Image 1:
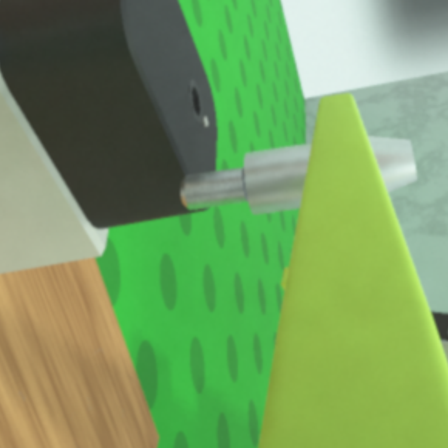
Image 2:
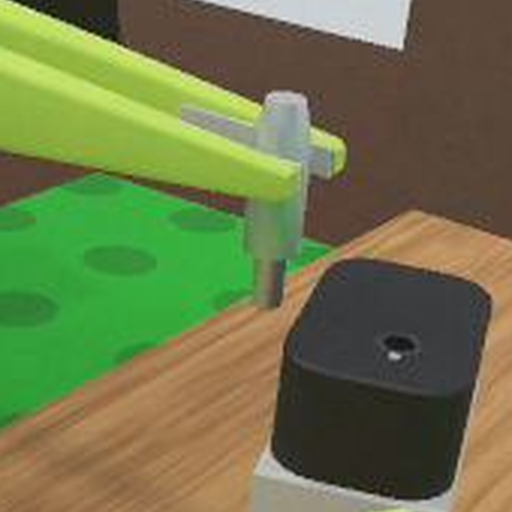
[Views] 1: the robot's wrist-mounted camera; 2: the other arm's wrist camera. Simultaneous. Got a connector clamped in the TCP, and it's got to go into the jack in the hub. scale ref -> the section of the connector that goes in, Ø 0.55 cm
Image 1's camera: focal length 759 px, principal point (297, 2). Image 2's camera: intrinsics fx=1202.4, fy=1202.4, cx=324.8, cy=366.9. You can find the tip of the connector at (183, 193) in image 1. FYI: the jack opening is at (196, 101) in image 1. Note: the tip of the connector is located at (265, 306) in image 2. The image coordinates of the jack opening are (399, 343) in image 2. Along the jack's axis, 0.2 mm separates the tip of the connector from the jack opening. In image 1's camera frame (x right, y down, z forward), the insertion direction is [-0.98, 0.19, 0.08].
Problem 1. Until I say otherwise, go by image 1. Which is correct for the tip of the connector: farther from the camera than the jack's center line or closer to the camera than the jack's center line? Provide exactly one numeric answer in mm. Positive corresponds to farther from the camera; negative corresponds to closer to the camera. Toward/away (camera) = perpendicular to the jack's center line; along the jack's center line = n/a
-19.2
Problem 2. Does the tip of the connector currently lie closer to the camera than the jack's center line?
Yes
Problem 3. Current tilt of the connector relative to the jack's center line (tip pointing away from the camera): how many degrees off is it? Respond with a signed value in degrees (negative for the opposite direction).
-1
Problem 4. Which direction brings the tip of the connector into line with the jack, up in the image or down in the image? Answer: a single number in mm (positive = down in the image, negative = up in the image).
-15.2
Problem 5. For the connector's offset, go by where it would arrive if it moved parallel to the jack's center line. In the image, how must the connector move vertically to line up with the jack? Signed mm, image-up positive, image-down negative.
+15.2 mm
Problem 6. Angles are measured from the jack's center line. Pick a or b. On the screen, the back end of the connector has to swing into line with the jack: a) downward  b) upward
b
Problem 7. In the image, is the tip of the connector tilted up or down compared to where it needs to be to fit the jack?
up
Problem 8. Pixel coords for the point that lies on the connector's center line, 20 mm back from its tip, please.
(305, 175)
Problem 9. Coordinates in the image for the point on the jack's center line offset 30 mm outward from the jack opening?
(351, 71)
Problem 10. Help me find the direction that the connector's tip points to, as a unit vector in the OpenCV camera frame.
[-0.99, 0.16, 0.07]
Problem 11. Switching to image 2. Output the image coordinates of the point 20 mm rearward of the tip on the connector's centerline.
(276, 199)
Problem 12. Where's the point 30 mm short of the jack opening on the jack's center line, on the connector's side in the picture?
(429, 175)
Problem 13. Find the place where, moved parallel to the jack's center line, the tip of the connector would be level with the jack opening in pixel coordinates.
(265, 307)
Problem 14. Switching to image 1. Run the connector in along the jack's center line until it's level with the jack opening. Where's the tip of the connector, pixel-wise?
(182, 193)
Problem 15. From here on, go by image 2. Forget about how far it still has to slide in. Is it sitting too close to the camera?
No
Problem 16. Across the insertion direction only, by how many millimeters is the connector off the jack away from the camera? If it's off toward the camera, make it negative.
+6.5 mm
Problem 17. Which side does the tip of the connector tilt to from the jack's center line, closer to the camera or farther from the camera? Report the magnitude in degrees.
2° farther
